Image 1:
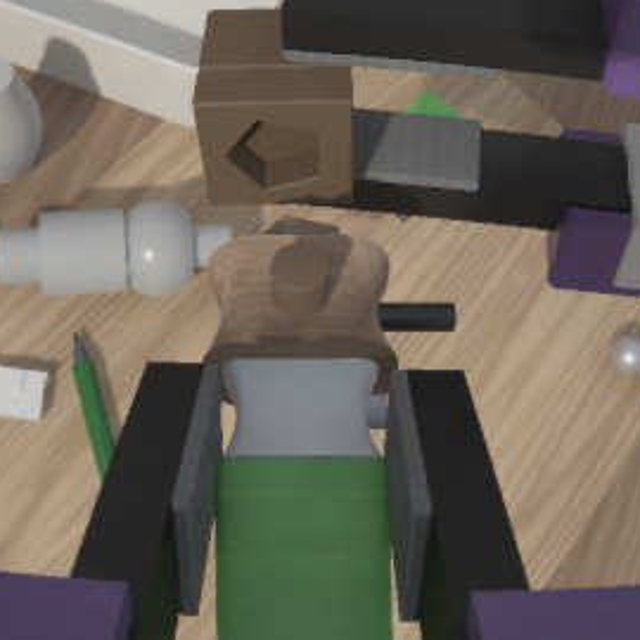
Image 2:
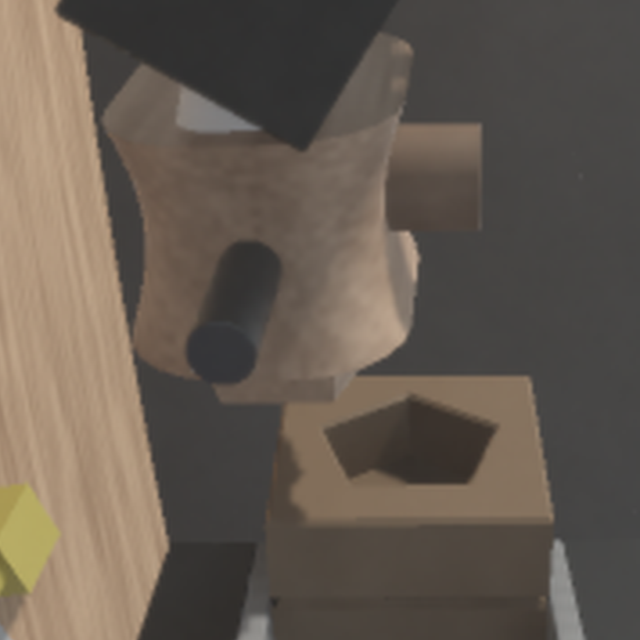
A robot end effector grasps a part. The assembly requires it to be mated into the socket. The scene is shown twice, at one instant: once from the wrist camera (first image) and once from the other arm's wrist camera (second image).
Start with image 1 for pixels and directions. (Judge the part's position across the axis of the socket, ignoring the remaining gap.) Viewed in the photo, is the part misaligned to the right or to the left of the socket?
Right
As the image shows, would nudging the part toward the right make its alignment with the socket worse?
Yes
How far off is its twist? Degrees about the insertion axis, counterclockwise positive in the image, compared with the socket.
-3.1
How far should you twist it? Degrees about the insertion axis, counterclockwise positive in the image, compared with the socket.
+3.1
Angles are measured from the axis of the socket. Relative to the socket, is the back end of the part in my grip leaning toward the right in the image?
Yes
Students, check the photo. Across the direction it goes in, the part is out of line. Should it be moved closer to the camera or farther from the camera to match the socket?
Closer
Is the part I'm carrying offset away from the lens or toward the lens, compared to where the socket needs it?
It's offset away from the lens.
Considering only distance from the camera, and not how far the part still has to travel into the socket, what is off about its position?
It is too far from the camera
